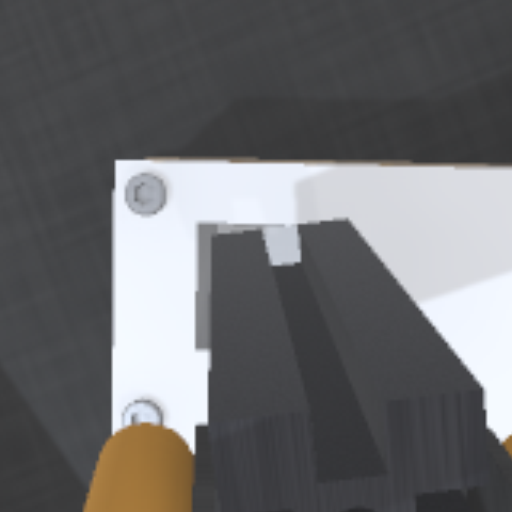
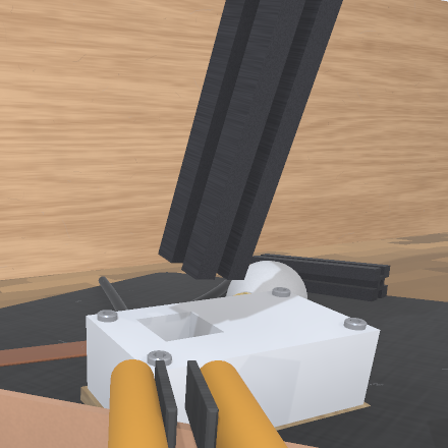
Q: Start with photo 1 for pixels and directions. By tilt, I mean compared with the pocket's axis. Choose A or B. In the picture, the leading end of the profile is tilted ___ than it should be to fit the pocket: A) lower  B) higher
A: B
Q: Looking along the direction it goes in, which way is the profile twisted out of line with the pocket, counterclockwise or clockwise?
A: It's twisted 8.1° counterclockwise out of line.
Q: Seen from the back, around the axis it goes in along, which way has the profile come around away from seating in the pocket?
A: Counterclockwise
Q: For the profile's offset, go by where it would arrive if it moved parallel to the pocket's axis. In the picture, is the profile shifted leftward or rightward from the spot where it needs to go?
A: It's shifted rightward.
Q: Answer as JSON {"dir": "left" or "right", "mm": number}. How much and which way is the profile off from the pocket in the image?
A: {"dir": "right", "mm": 7}
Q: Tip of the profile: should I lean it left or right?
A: Right.
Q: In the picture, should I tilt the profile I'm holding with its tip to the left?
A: No
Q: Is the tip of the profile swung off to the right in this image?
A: No.
